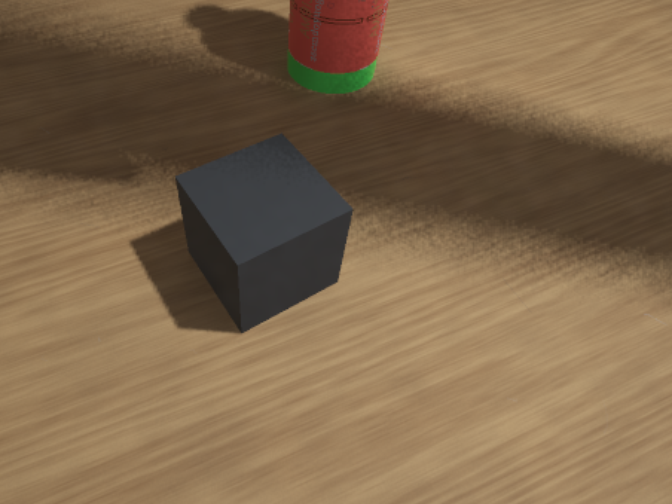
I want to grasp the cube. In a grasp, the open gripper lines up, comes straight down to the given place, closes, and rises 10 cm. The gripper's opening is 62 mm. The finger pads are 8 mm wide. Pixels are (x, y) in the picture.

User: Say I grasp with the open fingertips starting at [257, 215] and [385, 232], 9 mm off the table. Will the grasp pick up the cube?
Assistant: No
